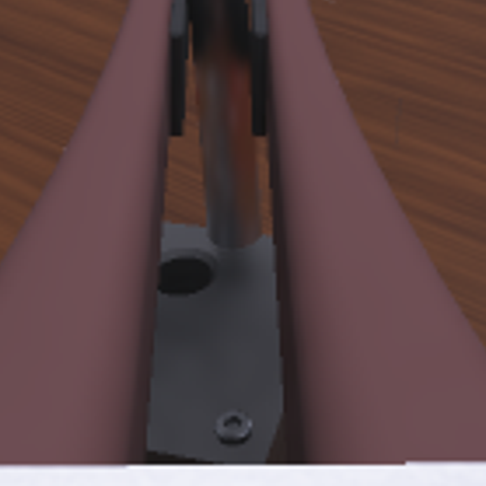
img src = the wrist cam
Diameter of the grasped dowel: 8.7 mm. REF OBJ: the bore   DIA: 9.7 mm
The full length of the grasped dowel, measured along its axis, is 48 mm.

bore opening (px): (182, 270)
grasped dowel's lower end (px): (235, 231)
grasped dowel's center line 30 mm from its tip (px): (222, 66)
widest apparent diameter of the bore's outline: 61 px
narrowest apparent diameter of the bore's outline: 39 px
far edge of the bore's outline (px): (181, 251)
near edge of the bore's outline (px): (183, 290)
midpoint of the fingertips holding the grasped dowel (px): (218, 5)
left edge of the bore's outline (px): (151, 274)
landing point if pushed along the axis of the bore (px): (237, 263)
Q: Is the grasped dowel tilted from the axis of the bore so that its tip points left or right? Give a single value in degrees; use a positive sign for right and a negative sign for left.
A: 0
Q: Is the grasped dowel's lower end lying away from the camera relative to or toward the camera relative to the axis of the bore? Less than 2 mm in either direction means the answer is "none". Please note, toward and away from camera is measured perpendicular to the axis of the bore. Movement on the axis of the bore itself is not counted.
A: none
